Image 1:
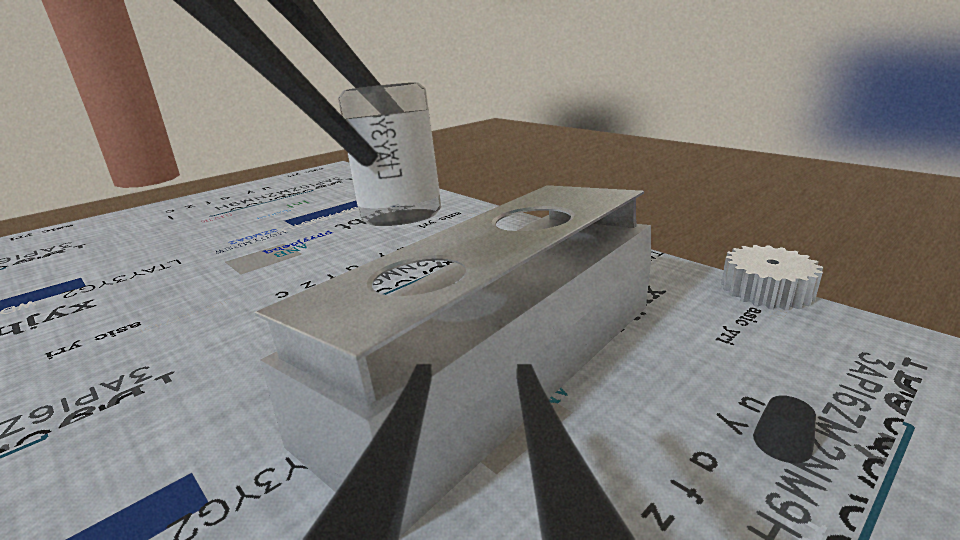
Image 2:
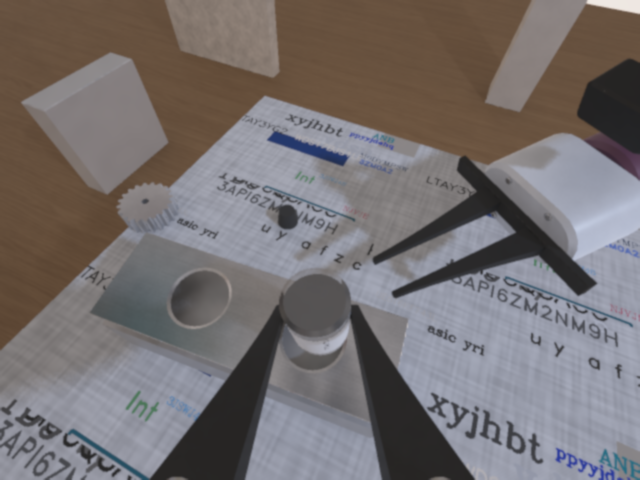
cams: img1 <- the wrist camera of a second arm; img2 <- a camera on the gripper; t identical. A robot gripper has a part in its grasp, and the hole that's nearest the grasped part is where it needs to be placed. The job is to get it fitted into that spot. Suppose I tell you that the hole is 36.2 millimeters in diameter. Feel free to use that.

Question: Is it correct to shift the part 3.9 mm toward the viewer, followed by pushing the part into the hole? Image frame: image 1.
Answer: No. That move goes the wrong way. Tilt the part's rear end 3° toward the viewer, pivoting on its leading end. Shift the part 3.9 mm away from the viewer. Then guide it straight in.
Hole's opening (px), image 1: (418, 273)
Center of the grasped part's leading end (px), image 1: (401, 217)
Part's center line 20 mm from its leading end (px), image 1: (392, 160)
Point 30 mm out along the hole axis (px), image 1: (404, 197)
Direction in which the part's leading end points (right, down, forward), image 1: [0.10, 0.94, 0.32]
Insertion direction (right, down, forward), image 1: [0.13, 0.92, 0.36]
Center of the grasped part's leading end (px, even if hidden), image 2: (320, 326)
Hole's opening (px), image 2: (312, 337)
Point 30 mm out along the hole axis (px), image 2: (311, 324)
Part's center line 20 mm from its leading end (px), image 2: (318, 316)
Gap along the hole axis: 24.0 mm
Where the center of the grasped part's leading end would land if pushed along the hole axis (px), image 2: (320, 336)
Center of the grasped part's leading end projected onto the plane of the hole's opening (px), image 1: (413, 278)
